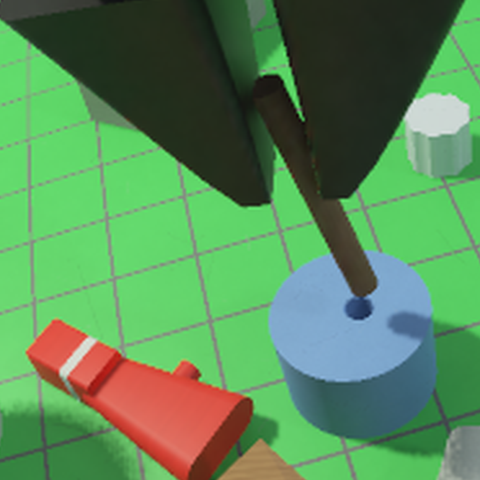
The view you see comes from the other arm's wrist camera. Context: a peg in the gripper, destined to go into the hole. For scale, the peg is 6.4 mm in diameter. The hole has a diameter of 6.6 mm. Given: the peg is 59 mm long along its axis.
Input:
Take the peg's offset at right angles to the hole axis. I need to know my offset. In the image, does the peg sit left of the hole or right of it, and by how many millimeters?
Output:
Right of it, 1.9 mm
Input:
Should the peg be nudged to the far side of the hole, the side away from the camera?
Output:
Yes
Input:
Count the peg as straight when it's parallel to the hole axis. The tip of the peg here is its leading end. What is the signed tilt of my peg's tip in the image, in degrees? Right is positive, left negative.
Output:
11°
